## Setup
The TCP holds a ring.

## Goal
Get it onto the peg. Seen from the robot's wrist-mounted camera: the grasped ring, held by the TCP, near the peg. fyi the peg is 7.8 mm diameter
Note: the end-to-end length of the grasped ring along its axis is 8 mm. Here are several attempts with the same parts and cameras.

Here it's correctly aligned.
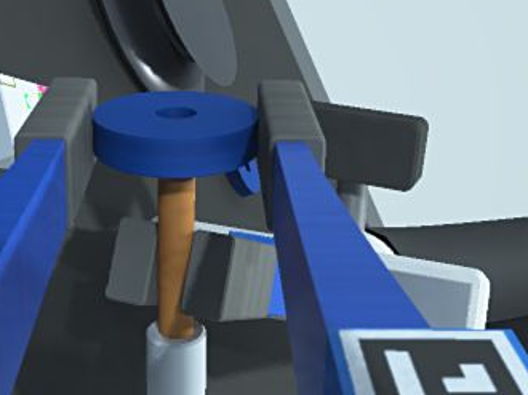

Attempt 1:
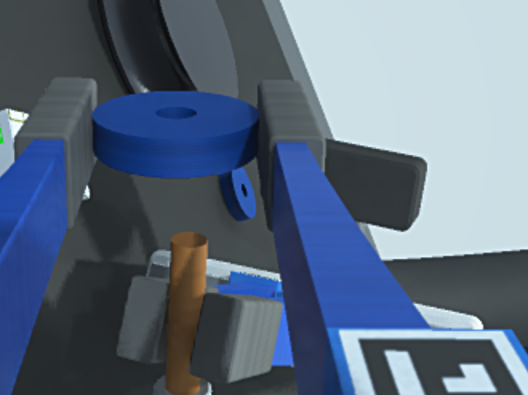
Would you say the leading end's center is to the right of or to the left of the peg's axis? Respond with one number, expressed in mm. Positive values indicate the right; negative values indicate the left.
-3.5
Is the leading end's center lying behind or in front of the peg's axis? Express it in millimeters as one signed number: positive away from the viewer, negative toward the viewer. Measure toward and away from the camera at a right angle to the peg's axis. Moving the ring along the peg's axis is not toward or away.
0.0
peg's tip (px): x=189, y=239
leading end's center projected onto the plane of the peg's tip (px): x=172, y=239
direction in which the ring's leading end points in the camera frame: [-0.01, 0.95, 0.31]

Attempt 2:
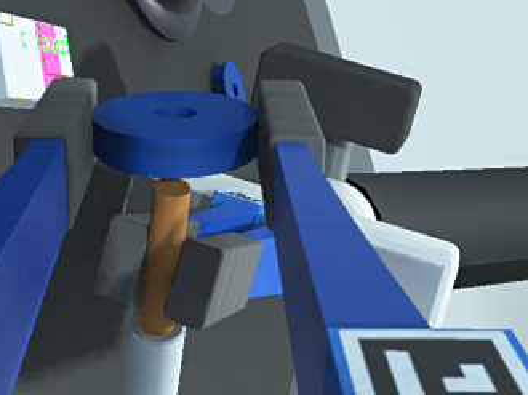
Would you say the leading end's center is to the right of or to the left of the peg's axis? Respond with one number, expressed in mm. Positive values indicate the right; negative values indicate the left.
-0.1
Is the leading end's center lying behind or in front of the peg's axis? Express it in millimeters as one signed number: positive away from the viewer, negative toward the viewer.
1.4
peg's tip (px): x=172, y=186
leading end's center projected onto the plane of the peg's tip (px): x=172, y=183
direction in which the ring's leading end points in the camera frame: [-0.01, 0.95, 0.31]
